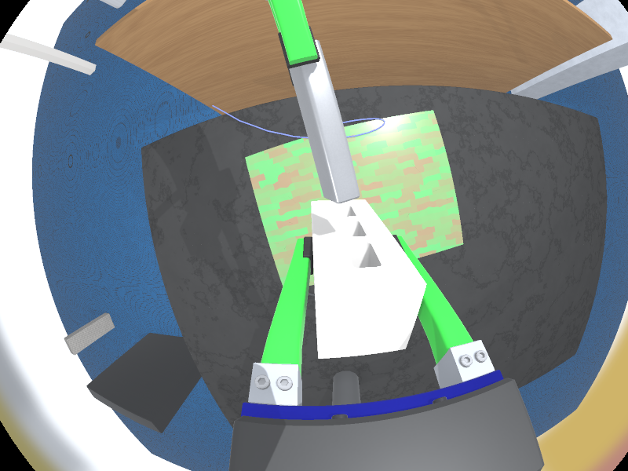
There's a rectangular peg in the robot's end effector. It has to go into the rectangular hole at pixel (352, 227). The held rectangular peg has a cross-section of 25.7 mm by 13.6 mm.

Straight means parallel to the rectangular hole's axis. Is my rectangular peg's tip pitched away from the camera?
No.

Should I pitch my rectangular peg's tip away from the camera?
Yes.

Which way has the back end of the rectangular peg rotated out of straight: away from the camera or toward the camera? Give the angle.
Away from the camera, 3.1°

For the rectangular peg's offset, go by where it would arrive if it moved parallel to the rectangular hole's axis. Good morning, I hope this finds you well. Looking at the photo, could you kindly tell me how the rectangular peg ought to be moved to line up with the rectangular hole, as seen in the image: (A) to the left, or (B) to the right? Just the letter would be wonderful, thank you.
B

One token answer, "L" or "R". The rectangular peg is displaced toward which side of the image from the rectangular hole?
L

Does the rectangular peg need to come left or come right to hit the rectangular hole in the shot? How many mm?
Right, 7 mm

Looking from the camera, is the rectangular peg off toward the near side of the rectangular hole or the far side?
Near side

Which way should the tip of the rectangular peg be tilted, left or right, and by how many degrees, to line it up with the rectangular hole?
Left, 14.2 degrees

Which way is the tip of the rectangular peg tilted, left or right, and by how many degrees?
Right, 14.2 degrees
